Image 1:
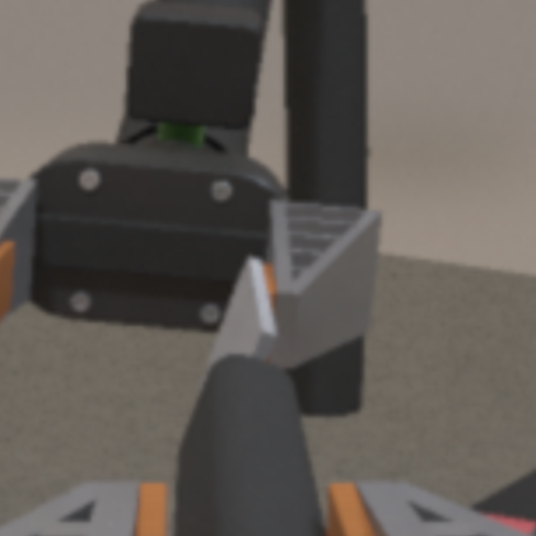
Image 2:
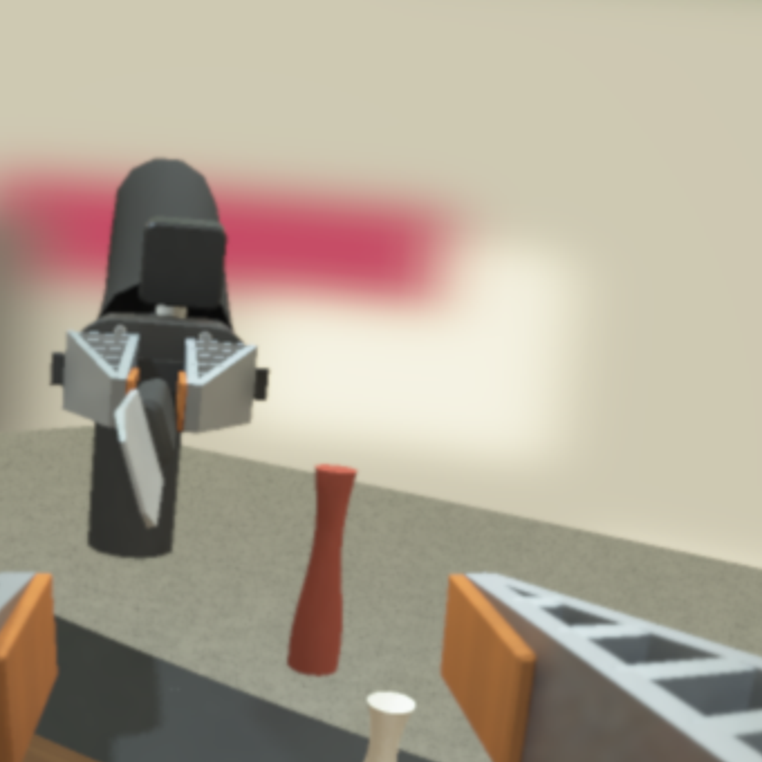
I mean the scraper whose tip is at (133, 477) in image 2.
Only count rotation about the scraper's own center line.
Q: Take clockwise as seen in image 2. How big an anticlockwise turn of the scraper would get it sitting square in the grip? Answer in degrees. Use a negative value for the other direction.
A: -20
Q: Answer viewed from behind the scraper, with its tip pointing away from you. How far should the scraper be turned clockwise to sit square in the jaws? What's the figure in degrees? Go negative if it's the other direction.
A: -20
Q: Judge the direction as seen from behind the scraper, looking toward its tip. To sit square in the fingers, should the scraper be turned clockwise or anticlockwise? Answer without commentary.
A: Anticlockwise
